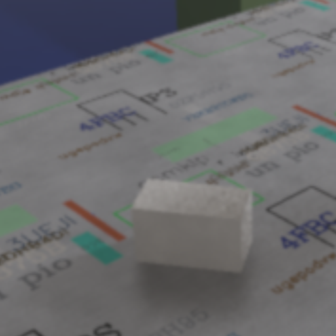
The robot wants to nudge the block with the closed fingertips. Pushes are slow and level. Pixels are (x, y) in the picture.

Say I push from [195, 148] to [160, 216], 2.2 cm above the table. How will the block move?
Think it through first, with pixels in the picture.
In the picture, it goes mostly down.
The center of mass is at [193, 225]. Projected to the push's height, it's at [193, 210].
The push's line passes left of the center of mass.
Pushing down, left of the center of mass, turns it counterclockwise.
Answer: It slides, and turns counterclockwise by about 45° (seen from above).
